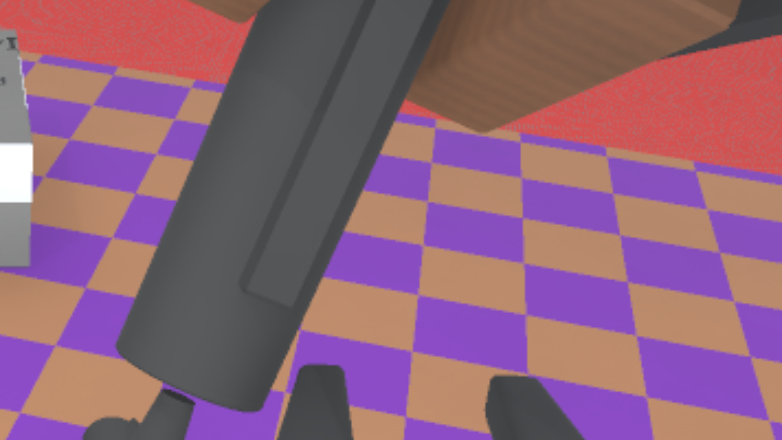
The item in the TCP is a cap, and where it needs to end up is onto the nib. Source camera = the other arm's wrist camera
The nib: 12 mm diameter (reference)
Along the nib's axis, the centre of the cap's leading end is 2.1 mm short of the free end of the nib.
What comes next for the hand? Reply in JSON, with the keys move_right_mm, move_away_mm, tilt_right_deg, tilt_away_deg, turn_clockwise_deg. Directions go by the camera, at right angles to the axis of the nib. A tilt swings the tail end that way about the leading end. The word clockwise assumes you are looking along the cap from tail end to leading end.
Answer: {"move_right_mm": -0.1, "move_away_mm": 0.4, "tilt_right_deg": 0, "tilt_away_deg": 0, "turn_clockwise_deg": 0}
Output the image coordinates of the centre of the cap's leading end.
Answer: (187, 378)
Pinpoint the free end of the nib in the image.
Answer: (178, 396)
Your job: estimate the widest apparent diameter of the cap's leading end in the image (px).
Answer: 159 px
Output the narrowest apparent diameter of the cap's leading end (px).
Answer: 28 px
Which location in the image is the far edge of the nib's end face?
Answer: (179, 393)
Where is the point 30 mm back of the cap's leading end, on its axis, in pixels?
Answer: (318, 83)
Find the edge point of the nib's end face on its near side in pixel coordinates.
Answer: (176, 399)
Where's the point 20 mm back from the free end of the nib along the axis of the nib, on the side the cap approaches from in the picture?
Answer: (262, 205)
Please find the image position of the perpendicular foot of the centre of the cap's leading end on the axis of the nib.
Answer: (186, 377)
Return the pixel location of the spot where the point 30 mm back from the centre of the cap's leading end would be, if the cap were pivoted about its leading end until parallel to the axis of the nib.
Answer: (318, 83)
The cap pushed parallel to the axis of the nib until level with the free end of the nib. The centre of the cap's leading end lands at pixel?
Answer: (179, 397)
